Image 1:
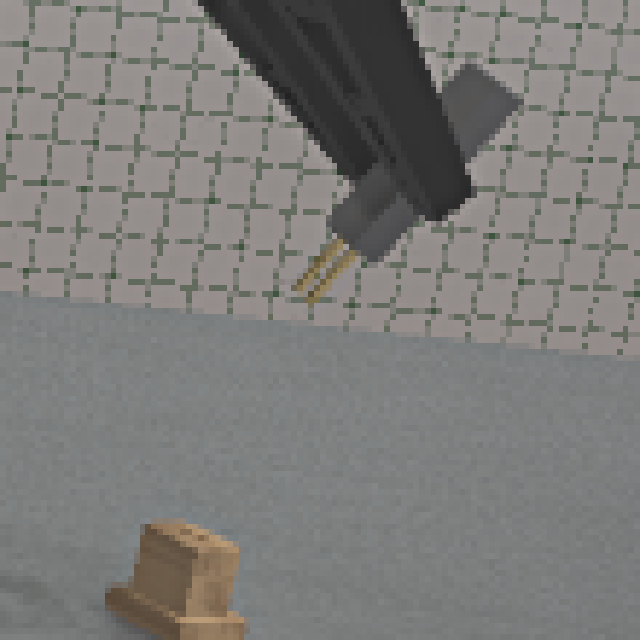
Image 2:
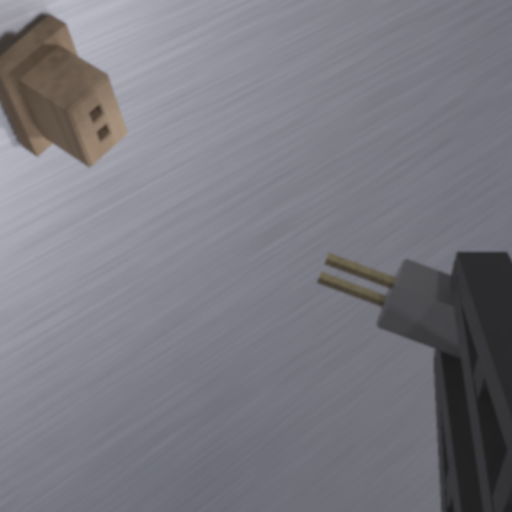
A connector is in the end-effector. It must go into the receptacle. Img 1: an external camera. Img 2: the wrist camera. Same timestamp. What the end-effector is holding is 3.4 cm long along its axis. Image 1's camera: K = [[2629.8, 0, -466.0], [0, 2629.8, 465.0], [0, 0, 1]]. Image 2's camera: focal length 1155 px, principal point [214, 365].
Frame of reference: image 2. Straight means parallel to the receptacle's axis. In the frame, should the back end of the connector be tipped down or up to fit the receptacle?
down
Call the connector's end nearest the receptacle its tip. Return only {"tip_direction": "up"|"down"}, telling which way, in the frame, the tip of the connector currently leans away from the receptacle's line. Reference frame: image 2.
{"tip_direction": "down"}
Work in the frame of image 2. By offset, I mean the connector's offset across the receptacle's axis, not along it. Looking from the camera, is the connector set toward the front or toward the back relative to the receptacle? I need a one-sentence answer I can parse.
It is set toward the back.
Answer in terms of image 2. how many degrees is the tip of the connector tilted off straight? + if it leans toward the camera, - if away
+27°
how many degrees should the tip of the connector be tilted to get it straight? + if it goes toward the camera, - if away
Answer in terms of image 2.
-27°
